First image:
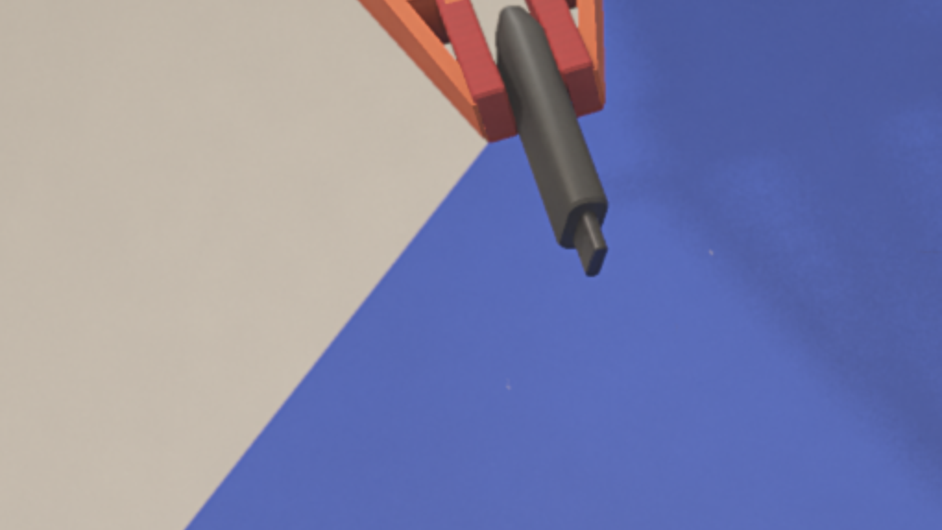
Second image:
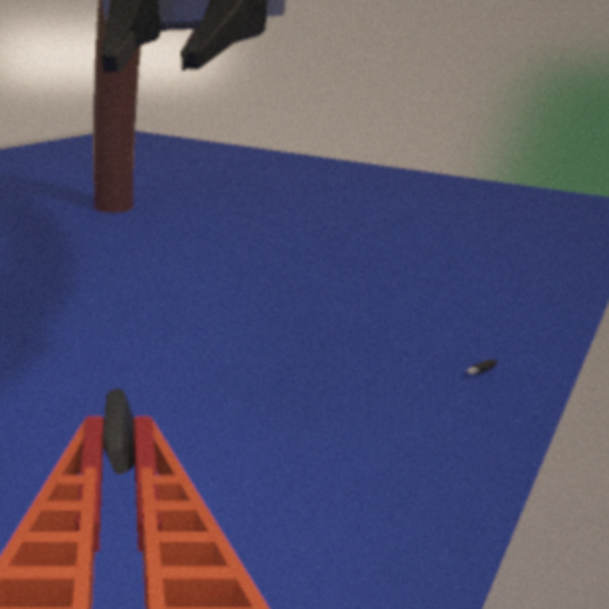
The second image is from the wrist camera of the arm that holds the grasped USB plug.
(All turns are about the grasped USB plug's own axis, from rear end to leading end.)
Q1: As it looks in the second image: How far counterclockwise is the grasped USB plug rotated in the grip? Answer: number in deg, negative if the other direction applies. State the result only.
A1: 19
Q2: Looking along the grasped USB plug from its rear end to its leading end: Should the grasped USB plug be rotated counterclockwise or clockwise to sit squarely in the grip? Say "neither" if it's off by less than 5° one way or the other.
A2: clockwise
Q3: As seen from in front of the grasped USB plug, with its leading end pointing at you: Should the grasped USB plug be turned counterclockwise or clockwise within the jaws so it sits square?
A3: counterclockwise
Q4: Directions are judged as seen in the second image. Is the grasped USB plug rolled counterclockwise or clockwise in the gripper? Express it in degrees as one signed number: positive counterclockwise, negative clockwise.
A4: 19
